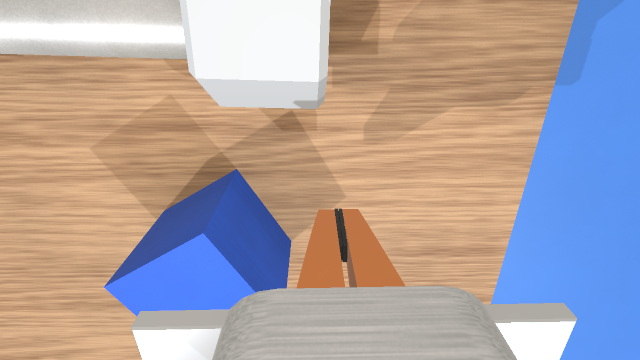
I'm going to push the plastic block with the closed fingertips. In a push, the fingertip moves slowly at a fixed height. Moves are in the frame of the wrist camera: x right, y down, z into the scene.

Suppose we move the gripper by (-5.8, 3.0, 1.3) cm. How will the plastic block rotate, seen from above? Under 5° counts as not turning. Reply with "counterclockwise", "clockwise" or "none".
none
